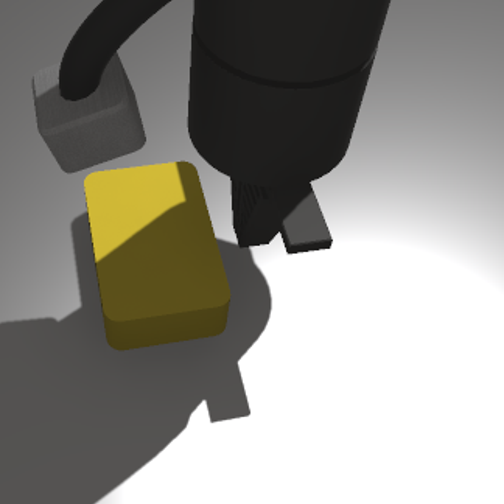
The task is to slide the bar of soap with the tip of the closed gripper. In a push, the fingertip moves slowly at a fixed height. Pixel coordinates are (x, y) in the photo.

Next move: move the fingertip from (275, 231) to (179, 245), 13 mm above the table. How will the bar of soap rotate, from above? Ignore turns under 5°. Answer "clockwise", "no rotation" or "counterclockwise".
no rotation
